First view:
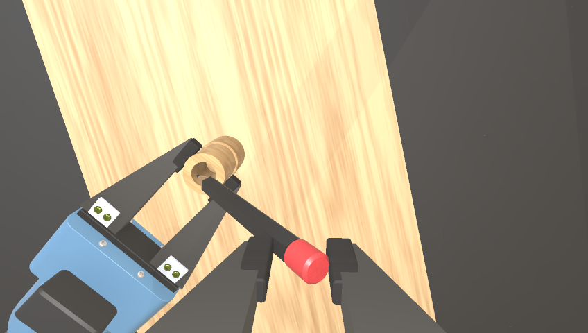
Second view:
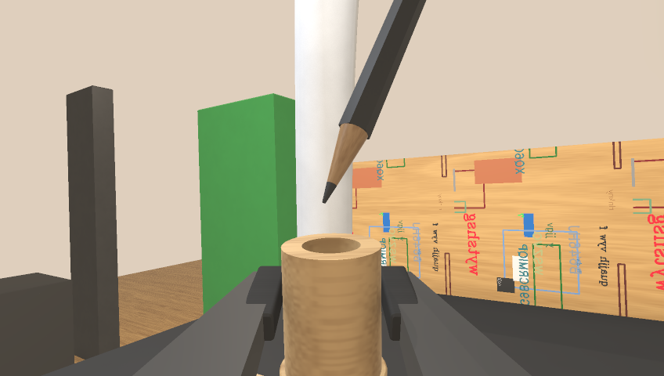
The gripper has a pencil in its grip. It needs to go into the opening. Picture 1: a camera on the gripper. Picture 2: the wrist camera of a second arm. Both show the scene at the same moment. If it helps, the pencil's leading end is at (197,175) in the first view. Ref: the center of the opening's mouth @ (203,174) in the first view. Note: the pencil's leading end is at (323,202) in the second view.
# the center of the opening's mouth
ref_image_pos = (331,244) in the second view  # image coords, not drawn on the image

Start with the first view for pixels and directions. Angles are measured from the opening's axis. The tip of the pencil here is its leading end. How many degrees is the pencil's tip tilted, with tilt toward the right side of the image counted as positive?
-33°

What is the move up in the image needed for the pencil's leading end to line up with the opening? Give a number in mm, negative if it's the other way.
-2

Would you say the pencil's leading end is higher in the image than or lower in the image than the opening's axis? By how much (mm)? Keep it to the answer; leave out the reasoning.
higher, 2 mm
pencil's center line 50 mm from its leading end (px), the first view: (227,199)
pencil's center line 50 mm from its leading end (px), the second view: (385,58)
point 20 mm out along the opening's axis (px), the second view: (329,170)
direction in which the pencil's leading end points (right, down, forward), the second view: [-0.37, 0.88, -0.29]
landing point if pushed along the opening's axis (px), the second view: (324,243)
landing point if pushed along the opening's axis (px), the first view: (203,170)

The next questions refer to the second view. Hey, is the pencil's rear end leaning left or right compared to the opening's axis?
right

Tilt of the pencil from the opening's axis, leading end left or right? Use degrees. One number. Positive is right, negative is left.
-23
